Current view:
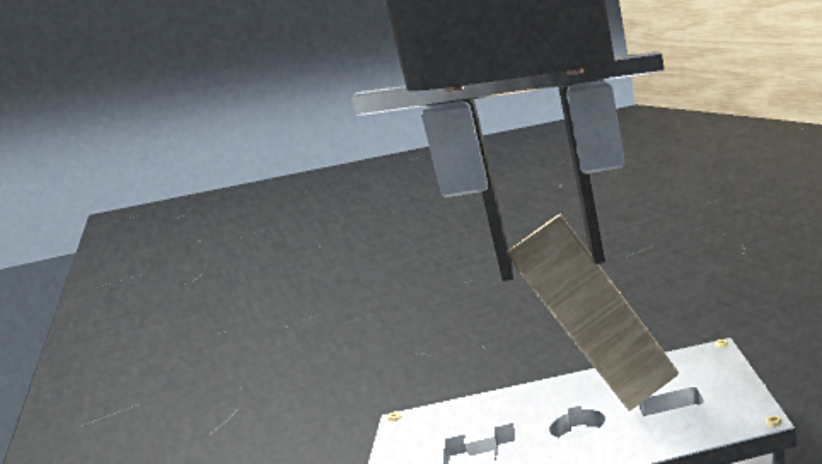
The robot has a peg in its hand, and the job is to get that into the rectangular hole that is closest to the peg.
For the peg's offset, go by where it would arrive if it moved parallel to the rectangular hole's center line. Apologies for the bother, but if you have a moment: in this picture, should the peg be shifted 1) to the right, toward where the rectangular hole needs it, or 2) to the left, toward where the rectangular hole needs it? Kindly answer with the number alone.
1
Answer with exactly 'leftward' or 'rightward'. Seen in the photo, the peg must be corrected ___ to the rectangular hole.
rightward
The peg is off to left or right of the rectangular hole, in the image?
Left
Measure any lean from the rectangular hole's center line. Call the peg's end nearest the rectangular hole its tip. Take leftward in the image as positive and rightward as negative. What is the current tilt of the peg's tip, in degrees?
-27°
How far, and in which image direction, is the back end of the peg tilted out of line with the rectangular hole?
27° to the left
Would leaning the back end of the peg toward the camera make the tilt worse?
No
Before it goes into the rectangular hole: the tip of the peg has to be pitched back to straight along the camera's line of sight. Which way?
Away from the lens
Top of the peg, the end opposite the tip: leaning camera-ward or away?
Away
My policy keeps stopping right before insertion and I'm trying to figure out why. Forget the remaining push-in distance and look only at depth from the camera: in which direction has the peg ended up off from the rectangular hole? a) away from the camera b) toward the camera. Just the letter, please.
b
